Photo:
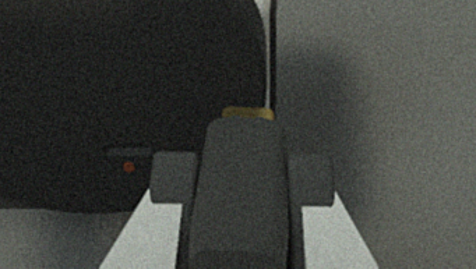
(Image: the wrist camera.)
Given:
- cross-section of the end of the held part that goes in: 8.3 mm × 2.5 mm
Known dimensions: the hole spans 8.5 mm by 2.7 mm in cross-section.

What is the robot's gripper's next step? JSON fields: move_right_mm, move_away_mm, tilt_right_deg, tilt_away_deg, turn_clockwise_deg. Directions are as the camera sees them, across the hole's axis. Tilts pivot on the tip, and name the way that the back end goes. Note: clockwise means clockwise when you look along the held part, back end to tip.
{"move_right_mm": -19.4, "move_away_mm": 16.3, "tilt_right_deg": 3, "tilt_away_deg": 13, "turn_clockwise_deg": -2}
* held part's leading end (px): [248, 113]
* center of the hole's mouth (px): [126, 150]
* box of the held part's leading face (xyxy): [222, 105, 273, 121]
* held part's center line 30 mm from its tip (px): [237, 250]
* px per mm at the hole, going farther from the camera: 4.0
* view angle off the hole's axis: 49 deg
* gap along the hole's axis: 4.5 mm
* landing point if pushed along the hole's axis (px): [248, 93]
